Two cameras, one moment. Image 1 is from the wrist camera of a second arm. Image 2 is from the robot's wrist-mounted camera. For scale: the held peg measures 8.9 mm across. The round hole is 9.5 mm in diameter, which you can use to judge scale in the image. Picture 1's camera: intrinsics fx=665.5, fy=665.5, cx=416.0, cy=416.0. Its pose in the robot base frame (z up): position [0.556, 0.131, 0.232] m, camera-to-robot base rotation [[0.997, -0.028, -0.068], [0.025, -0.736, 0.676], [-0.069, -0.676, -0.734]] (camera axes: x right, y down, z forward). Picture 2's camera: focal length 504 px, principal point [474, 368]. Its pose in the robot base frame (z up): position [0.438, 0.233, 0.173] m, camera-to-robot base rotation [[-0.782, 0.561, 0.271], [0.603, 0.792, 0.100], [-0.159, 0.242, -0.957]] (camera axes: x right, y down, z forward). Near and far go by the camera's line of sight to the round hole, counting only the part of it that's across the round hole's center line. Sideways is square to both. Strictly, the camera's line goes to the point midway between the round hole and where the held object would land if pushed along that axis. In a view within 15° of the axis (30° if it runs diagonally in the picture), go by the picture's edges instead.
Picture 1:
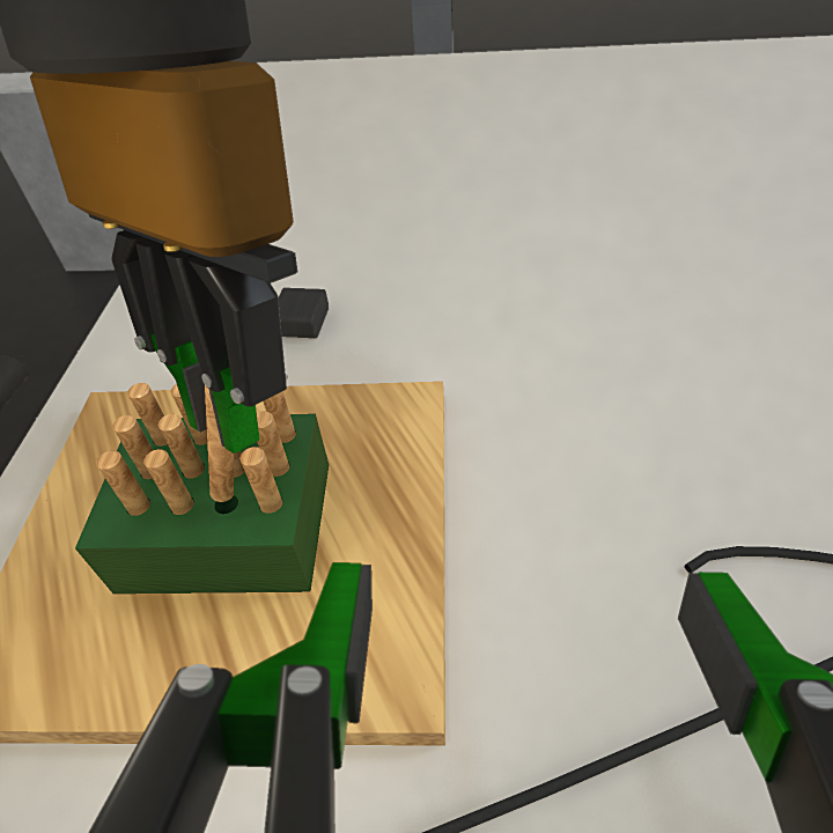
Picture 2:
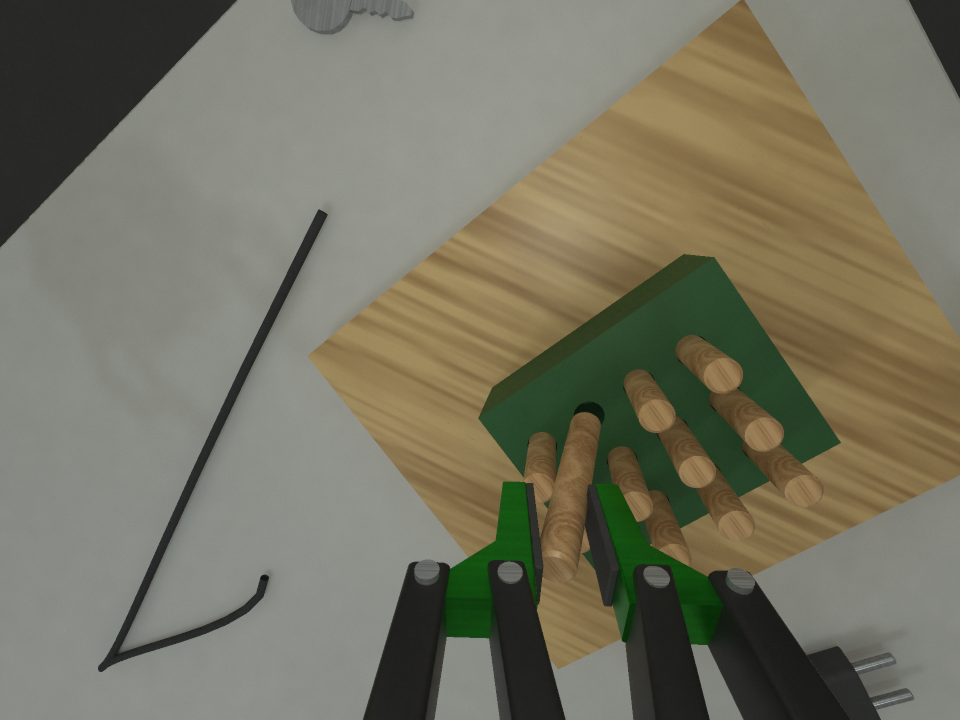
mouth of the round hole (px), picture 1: [226, 504]
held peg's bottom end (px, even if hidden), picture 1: [222, 494]
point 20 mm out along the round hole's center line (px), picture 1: [211, 473]
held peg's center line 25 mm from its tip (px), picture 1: [220, 450]
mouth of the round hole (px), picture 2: [589, 416]
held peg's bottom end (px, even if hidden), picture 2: [586, 423]
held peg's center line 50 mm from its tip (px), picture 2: [560, 545]
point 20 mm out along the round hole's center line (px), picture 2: [593, 440]
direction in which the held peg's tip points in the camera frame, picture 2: [0.30, -0.43, 0.85]
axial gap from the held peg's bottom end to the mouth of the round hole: 8.1 mm
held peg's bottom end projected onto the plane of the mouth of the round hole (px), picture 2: [584, 414]
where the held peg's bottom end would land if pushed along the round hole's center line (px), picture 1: [227, 506]
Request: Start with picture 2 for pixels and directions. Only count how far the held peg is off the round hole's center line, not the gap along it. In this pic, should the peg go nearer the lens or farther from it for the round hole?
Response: Farther
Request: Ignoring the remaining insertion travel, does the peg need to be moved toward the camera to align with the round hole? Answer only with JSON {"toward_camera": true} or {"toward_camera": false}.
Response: {"toward_camera": false}
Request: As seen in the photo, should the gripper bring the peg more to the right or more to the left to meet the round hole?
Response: It should bring it more to the right.
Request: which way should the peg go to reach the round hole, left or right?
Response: right
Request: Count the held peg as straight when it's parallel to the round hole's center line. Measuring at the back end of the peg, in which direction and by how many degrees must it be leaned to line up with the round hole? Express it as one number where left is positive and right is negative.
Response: -11°
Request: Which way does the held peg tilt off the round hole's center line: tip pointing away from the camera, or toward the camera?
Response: toward
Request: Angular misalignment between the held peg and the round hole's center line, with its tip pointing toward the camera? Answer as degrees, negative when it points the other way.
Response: 10
